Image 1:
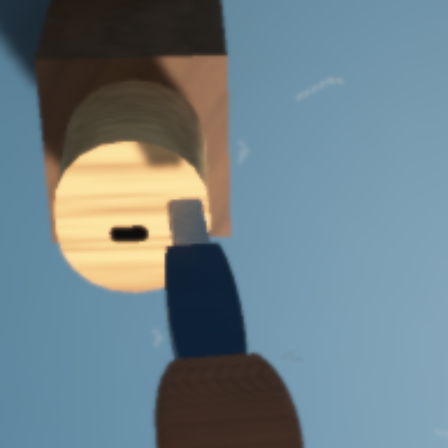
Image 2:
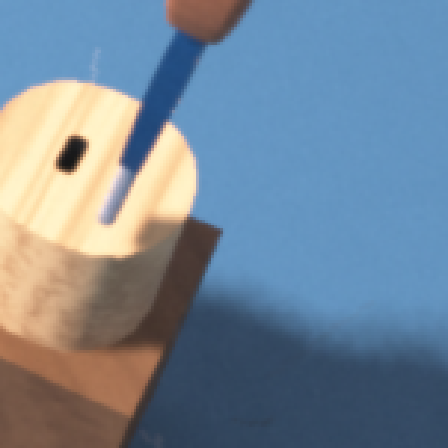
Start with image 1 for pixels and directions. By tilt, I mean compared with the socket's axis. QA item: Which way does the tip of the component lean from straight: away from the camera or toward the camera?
The tip leans 4° away from the camera.

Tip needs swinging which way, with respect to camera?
Toward the camera.

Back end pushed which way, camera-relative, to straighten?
Away from the camera.

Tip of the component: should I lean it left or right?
Right.

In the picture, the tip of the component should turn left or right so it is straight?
right

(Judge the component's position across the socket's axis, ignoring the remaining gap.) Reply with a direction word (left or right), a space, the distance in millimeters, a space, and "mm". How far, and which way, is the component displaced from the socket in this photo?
right 7.7 mm

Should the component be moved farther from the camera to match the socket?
Yes

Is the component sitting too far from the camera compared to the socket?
No

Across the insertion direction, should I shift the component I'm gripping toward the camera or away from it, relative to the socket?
I should shift it away from the camera.
